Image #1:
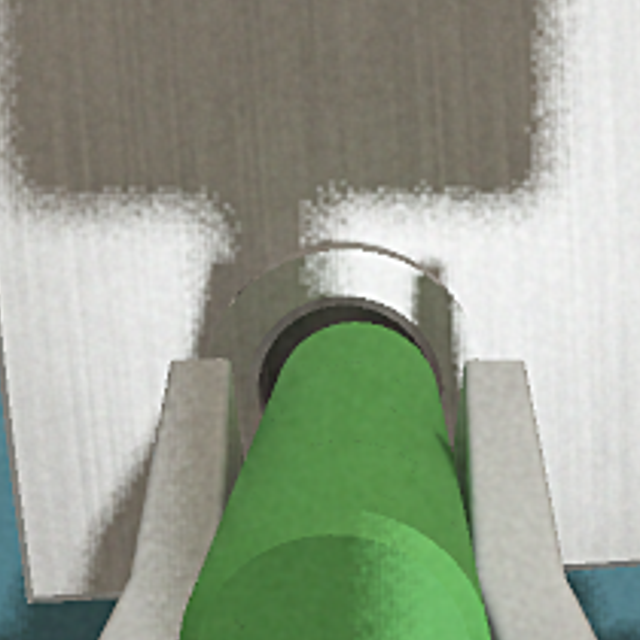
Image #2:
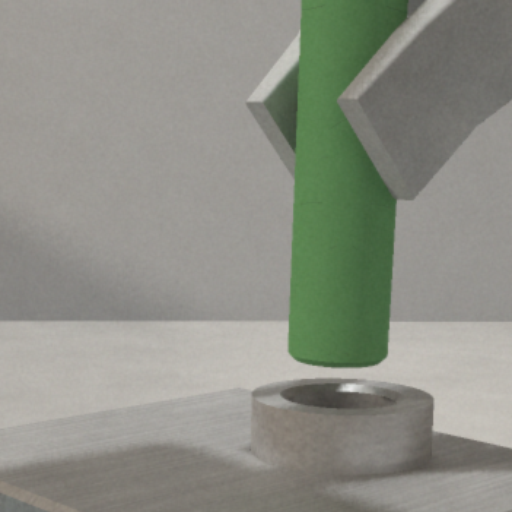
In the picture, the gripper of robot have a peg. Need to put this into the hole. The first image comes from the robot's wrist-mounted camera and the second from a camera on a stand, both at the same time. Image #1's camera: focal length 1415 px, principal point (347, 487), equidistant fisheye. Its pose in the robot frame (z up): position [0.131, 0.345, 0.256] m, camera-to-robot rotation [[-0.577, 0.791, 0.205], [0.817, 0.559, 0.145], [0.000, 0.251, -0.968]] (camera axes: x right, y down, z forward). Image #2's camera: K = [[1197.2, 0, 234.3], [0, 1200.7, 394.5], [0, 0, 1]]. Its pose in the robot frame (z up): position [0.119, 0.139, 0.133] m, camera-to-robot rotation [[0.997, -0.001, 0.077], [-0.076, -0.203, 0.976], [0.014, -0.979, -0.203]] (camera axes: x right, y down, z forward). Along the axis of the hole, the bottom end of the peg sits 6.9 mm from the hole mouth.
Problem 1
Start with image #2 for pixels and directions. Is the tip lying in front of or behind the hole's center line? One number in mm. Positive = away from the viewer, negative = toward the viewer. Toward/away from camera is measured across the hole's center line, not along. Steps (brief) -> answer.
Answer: Tip at (337, 359), hole at (342, 395)
Gap along the axis ≈ 6.9 mm
Pushed straight in, it lands at (336, 394)
Its miss has a component of 0.9 px away from the viewer
Scale that way ≈ 1.04 px/mm
Offset = 0.9 / 1.04 = 0.9 mm
Answer: +0.9
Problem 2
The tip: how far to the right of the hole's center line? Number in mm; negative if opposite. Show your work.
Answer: Tip at (337, 359), hole at (342, 395)
Gap along the axis ≈ 6.9 mm
Pushed straight in, it lands at (336, 394)
Its miss has a component of 6.3 px to the left
Scale that way ≈ 5.18 px/mm
Offset = 6.3 / 5.18 = 1.2 mm
Answer: -1.2
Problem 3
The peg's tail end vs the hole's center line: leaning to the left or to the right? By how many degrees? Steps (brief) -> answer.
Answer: Tip at (337, 359)
50 mm back along its center line: (350, 91)
If it were straight, that would be at (345, 91)
The difference has a component of 4.5 px to the right
At about 5.45 px/mm, that's 4.5 / 5.45 = 0.8 mm
Its tail end leans asin(0.8 / 50) = 1° that way, so its tip points to the left
Answer: right, 1 degree
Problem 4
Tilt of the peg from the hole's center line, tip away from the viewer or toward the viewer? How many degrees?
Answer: away, 1 degree
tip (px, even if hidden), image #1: (356, 401)
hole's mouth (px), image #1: (344, 392)
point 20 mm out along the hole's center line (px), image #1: (344, 426)
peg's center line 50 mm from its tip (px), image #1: (346, 516)
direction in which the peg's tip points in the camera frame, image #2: [-0.03, 0.98, 0.22]
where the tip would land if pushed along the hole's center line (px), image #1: (356, 390)
